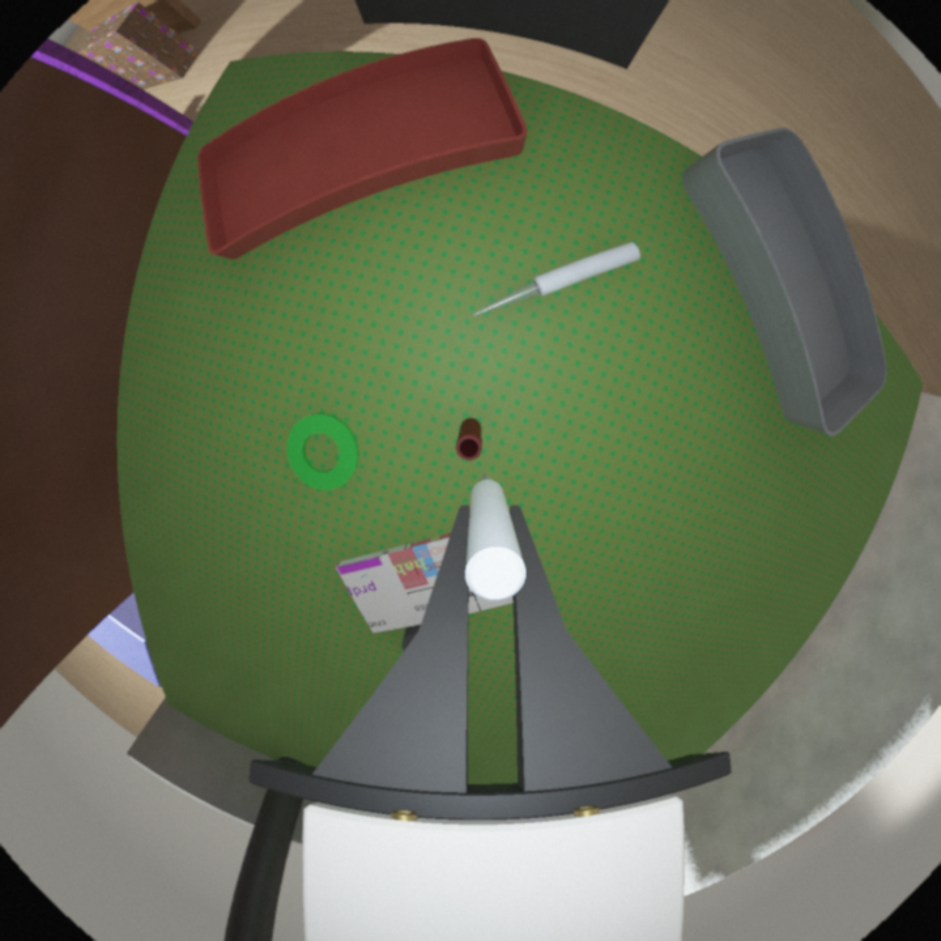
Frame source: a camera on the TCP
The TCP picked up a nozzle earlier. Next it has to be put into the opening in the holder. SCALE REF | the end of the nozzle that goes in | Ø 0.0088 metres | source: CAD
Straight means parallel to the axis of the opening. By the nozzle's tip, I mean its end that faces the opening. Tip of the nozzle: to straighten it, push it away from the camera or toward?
Toward
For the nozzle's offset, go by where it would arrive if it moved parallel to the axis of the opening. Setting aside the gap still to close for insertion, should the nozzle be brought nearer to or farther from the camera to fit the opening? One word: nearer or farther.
nearer
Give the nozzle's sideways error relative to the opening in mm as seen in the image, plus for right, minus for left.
+7.6 mm
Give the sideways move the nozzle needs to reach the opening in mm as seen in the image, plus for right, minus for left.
-7.6 mm
